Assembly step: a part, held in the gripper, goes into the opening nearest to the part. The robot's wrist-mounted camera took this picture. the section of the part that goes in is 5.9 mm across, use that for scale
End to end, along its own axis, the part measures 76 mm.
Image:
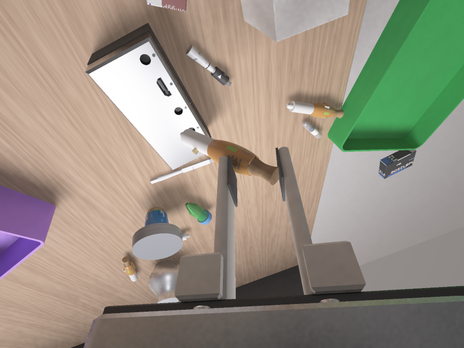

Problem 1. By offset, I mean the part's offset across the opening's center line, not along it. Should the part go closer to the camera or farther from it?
Closer
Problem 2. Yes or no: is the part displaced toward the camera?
No
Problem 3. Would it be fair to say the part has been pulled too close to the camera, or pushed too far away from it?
pushed
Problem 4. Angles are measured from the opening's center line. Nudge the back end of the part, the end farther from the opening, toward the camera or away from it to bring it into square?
Away from it
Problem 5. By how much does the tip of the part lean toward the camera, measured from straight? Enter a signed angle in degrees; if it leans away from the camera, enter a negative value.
-6°
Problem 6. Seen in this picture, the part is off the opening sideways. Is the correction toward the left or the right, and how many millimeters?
Toward the right, 2 mm
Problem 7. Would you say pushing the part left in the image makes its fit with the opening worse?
Yes
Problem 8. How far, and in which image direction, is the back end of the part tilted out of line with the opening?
33° to the right
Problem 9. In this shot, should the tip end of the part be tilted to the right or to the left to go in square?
It should be tilted to the right.
